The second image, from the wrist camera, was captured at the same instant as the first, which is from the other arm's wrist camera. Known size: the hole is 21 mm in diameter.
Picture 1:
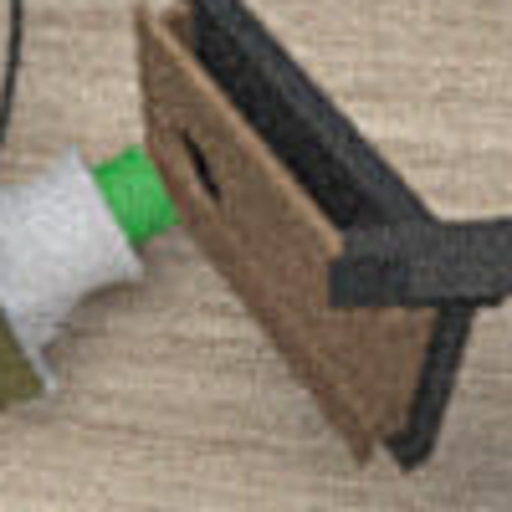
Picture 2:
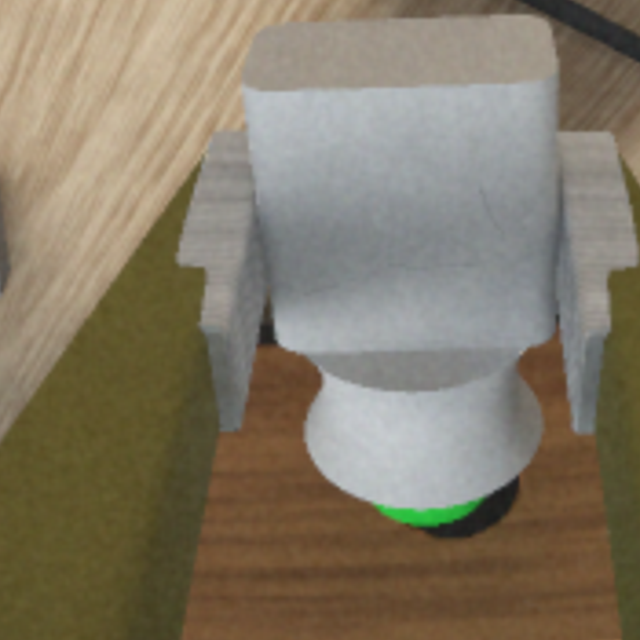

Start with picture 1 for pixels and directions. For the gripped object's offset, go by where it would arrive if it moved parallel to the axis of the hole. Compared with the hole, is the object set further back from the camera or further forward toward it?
Further forward
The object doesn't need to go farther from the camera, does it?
Yes, it does.
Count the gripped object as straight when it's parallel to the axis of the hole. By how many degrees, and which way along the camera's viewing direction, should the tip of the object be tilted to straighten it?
15° away from the camera
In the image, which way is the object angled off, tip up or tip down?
Tip up
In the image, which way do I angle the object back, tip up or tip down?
Tip down
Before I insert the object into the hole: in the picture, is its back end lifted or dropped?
Dropped
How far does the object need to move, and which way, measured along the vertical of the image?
1.1 mm toward the bottom
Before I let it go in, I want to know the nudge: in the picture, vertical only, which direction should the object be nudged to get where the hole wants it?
Down
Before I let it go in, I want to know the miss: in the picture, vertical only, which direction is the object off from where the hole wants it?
Up
